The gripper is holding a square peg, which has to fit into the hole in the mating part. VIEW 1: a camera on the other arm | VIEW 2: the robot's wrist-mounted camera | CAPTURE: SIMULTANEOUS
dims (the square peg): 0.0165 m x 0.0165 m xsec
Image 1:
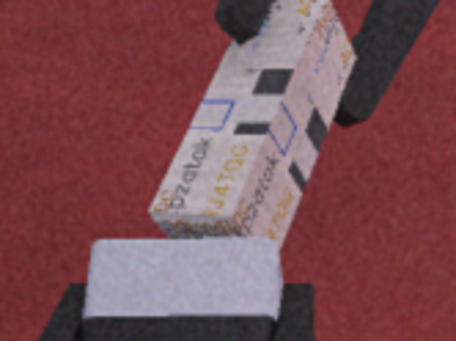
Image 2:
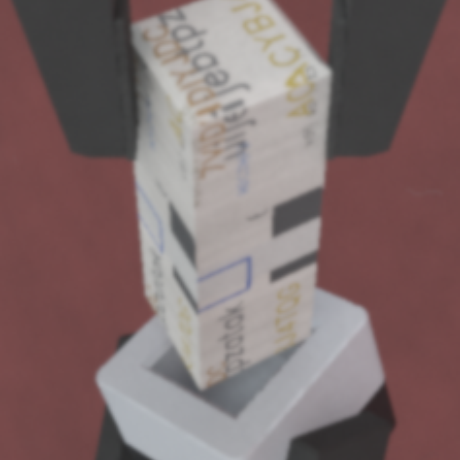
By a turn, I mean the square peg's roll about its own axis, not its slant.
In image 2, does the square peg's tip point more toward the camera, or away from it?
Away
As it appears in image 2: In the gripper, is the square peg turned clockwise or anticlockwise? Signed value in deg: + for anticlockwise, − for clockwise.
28
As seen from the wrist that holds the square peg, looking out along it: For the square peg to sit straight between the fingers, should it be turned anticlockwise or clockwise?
Clockwise
